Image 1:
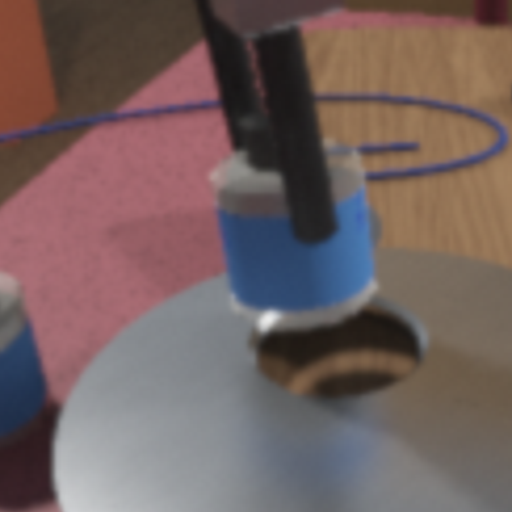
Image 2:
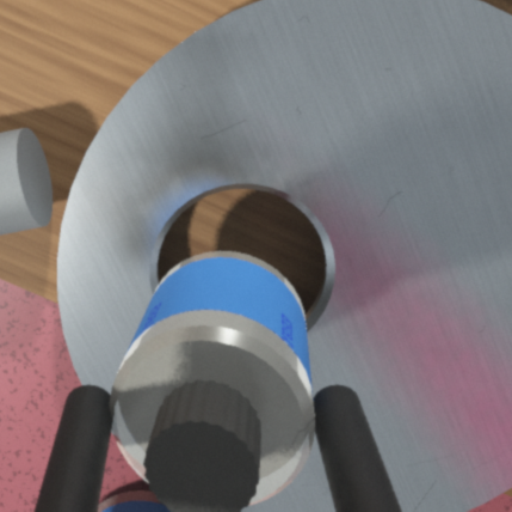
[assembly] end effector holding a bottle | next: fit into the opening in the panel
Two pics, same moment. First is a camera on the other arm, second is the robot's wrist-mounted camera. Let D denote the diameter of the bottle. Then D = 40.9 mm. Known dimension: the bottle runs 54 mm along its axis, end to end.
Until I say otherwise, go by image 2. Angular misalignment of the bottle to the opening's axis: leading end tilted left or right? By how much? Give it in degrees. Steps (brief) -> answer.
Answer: Leading end at (226, 321)
50 mm back along its center line: (203, 455)
If it were straight, that would be at (242, 454)
The difference has a component of 38.8 px left
At about 5.51 px/mm, that's 38.8 / 5.51 = 7.0 mm
Its back end leans asin(7.0 / 50) = 8° that way, so its leading end points right
=> 8° right

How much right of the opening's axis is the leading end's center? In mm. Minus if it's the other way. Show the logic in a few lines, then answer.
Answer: Leading end at (226, 321), opening at (242, 273)
Gap along the axis ≈ 13.7 mm
Pushed straight in, it lands at (224, 298)
Its miss has a component of 22.0 px left
Scale that way ≈ 3.52 px/mm
Offset = 22.0 / 3.52 = 6.2 mm
=> -6.2

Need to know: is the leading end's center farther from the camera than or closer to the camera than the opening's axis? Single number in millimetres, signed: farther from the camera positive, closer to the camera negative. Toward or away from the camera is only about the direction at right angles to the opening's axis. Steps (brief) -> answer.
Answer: Image 2: leading end at (226, 321), opening at (242, 273)
Image 1: leading end at (304, 299), opening at (337, 341)
Let g be the gap along the axis, d the offset away from image 2's camera, and s the offset to the right in image 2
s ≈ -6.3 mm
In image 2 it looks 11.2 mm out along the axis: 0.4 g + 0.92 d + 0.04 s = 11.2
In image 1 it looks 12.4 mm out along the axis: 0.81 g - 0.28 d - 0.51 s = 12.4
Solving: g = 13.6 mm, d = 6.5 mm
=> +6.5

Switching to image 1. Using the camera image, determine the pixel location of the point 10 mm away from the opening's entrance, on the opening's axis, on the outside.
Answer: (336, 312)

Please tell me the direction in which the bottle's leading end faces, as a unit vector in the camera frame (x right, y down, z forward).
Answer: [0.16, 0.85, 0.50]

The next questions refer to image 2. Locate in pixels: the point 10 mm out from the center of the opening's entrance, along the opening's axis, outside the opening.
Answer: (245, 288)

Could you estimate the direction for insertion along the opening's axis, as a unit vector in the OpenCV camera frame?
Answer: [0.00, -0.20, 0.98]

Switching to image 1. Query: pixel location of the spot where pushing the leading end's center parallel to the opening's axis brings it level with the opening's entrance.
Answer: (307, 338)
